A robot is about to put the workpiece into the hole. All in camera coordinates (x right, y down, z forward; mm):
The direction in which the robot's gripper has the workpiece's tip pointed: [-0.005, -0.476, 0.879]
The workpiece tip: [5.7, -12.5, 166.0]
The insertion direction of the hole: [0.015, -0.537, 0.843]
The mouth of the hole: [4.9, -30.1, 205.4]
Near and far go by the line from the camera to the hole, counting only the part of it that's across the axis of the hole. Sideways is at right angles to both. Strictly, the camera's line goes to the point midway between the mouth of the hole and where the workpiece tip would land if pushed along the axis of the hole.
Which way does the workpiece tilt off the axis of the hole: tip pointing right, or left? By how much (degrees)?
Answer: Left, 1°
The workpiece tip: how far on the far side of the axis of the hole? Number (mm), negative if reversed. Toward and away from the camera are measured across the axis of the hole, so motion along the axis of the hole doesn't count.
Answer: -6.3
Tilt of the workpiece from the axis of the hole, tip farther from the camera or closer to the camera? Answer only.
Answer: Farther
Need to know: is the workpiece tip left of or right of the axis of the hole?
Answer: Right
